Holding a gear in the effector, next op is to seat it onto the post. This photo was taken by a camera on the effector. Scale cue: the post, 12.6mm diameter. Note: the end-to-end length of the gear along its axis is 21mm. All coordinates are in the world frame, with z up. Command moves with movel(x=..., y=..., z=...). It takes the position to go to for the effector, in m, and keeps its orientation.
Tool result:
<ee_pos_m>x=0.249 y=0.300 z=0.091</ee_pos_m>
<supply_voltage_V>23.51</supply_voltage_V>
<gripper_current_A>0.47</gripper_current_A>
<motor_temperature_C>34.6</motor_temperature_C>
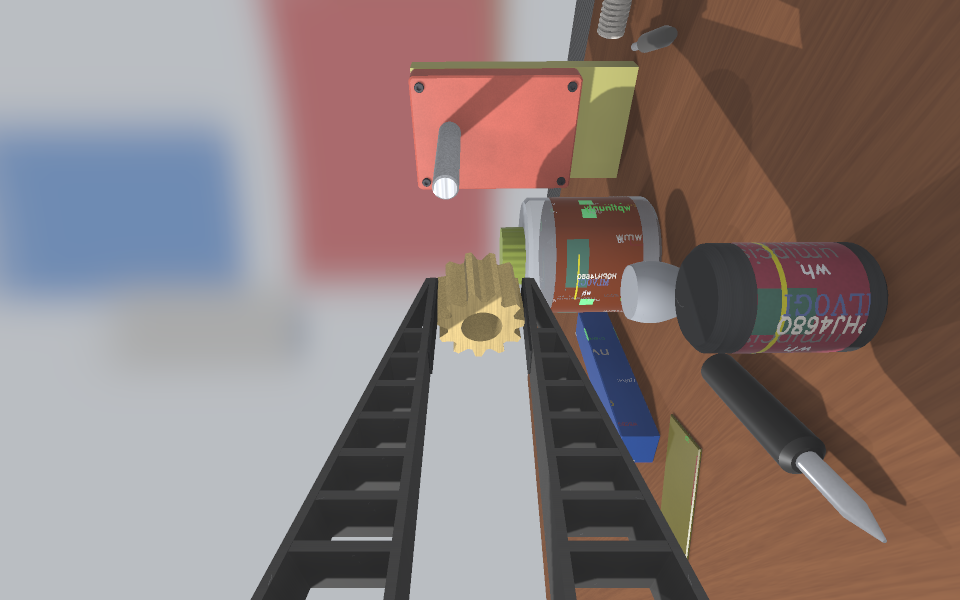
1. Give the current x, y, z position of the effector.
x=0.249 y=0.300 z=0.091
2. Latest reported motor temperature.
34.6 C
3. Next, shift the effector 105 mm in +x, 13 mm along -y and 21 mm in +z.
movel(x=0.354, y=0.287, z=0.112)
